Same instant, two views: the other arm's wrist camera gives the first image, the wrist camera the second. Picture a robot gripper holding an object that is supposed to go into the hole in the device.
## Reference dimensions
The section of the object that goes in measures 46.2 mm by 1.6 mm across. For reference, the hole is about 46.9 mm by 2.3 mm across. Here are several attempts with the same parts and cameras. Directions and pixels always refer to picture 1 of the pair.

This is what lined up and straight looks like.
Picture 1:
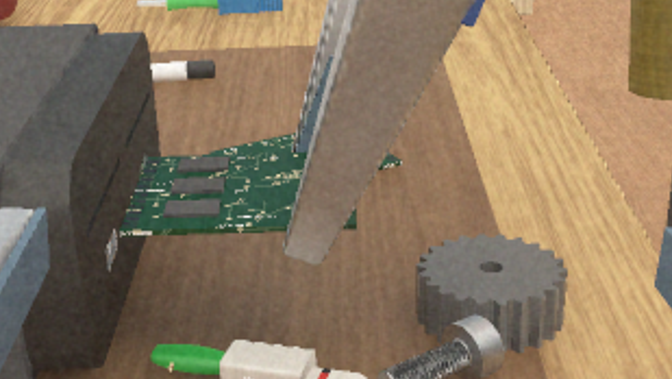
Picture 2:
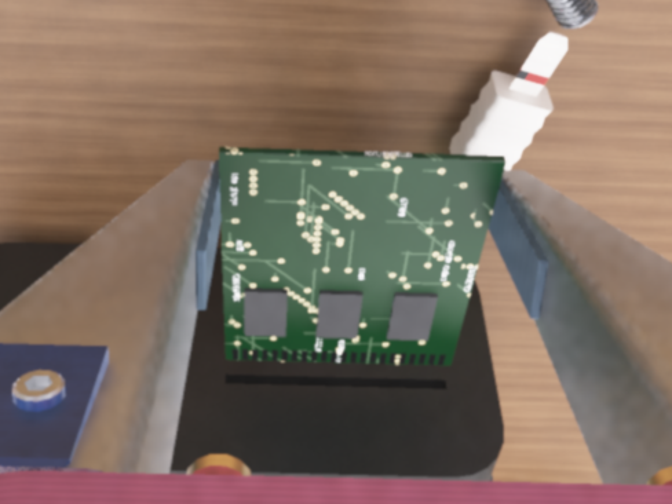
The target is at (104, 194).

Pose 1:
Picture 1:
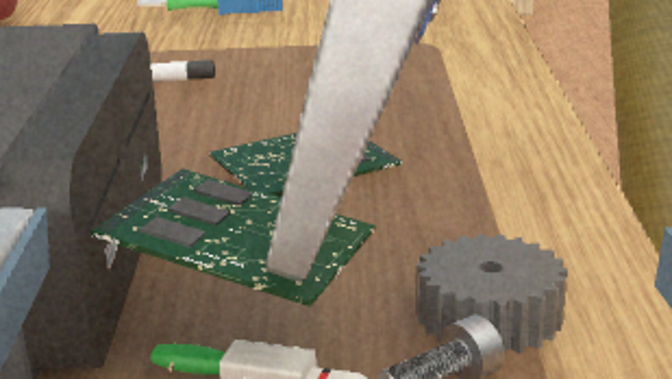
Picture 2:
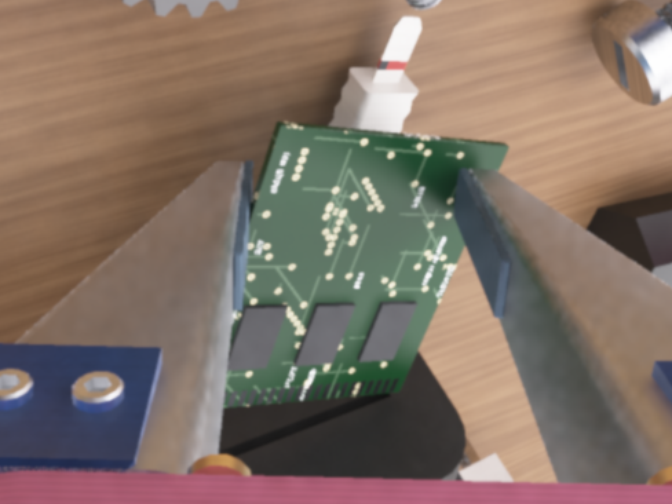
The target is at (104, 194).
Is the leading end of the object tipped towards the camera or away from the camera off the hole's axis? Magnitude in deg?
16° away
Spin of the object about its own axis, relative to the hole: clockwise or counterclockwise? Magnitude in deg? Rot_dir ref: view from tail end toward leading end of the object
2° clockwise
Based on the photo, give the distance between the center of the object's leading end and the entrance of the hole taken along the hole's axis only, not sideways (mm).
9.6

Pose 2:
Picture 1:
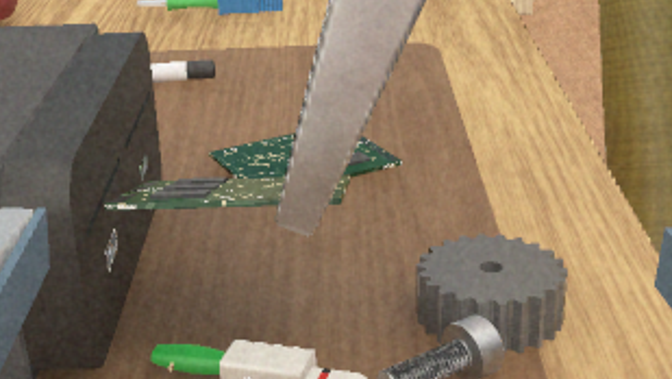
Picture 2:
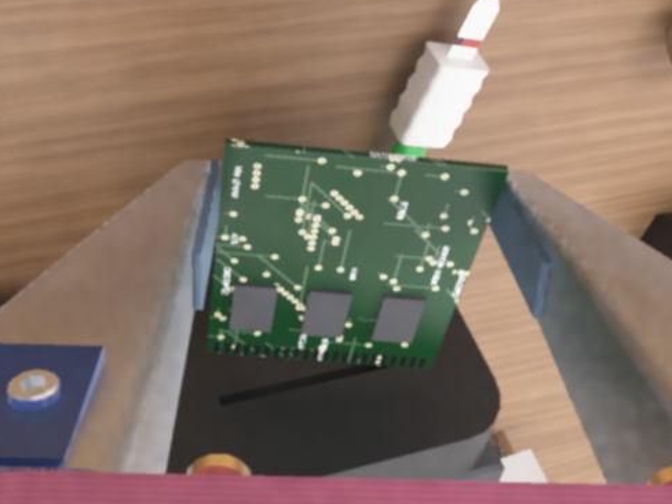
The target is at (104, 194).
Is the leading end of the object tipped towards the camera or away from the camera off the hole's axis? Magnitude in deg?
3° away
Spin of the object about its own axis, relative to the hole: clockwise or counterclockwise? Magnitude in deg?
17° clockwise
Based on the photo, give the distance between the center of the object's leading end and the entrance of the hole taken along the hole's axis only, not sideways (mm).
5.8

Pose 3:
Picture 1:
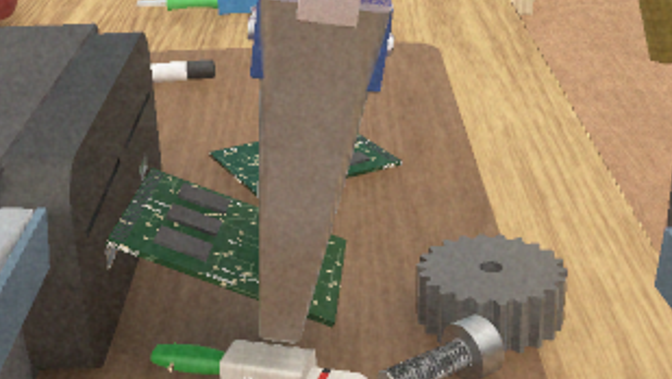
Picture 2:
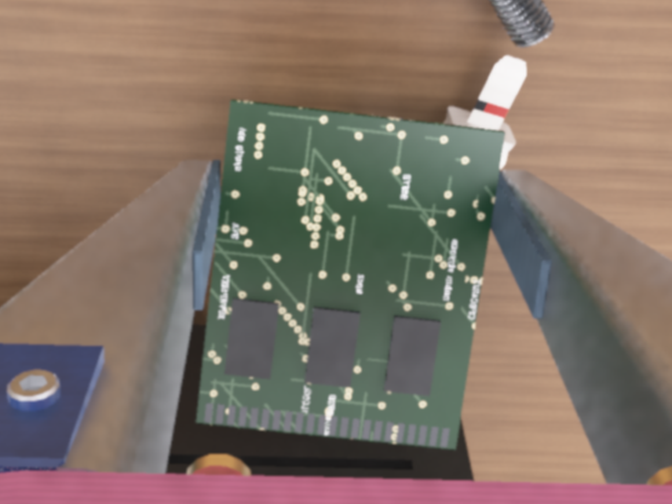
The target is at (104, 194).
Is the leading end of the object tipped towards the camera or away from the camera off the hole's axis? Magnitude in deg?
5° towards
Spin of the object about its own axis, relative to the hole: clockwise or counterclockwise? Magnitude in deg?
1° clockwise
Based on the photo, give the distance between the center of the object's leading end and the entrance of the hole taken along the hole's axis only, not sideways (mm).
8.0

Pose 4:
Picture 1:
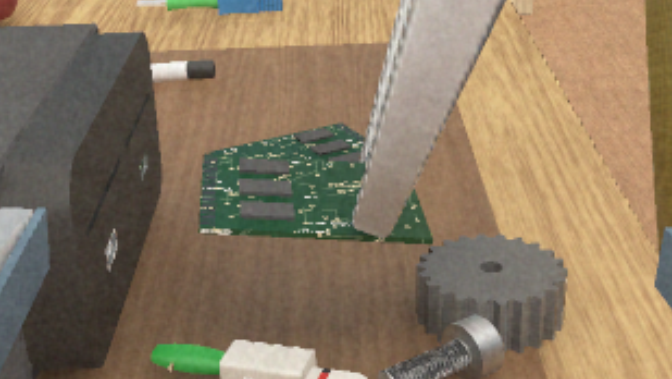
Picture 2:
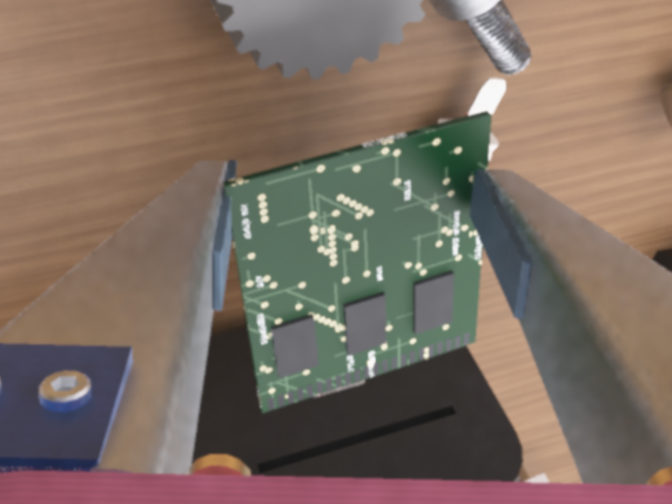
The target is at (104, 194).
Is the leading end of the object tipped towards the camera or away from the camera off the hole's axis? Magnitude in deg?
7° towards
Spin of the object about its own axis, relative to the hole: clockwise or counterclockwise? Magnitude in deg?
0°
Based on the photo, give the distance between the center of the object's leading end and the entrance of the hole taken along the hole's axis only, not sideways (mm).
25.4

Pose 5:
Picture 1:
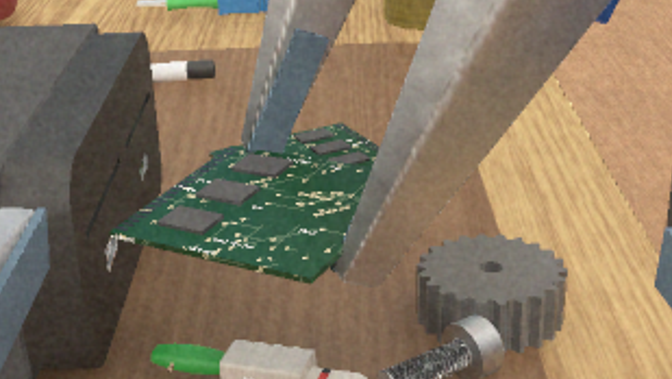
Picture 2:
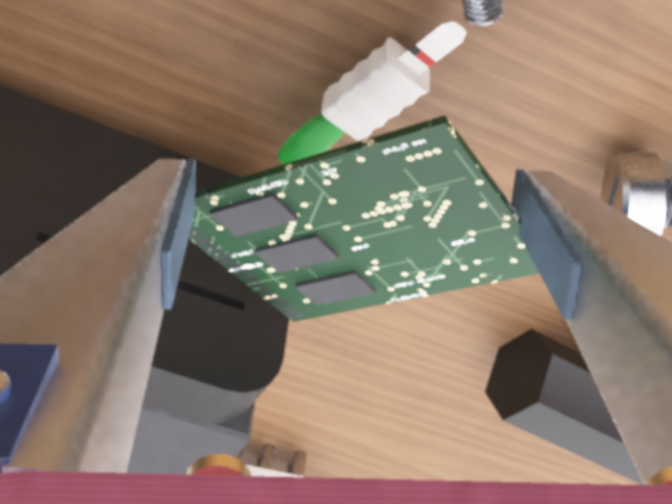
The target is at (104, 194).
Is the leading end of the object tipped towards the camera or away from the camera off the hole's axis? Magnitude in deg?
33° away
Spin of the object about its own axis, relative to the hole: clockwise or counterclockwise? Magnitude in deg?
5° counterclockwise
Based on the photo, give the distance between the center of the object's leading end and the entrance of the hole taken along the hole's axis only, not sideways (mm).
20.6
